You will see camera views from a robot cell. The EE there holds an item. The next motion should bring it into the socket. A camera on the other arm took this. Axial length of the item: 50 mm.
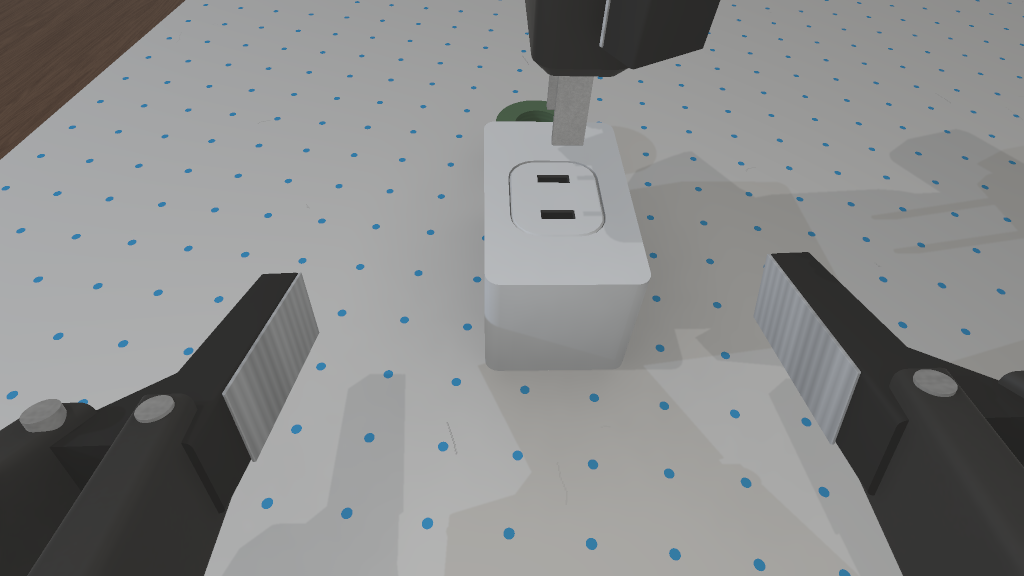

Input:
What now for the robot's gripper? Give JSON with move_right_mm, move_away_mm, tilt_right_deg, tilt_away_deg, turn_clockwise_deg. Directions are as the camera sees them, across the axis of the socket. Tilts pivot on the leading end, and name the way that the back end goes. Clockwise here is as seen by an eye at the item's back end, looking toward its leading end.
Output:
{"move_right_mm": 0.0, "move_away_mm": 0.0, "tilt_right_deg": 0, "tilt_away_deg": 0, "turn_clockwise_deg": 0}
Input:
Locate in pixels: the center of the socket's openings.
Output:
(555, 196)
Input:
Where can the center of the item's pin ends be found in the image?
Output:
(564, 126)
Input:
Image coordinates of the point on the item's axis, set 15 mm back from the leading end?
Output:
(572, 56)
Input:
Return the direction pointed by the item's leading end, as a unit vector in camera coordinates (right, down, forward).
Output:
[-0.04, 0.65, 0.76]
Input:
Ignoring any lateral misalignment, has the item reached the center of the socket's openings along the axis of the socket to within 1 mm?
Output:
No
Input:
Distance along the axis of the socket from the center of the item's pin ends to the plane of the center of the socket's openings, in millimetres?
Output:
18.7 mm
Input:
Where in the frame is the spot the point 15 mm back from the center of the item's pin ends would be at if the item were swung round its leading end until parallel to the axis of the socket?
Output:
(572, 56)
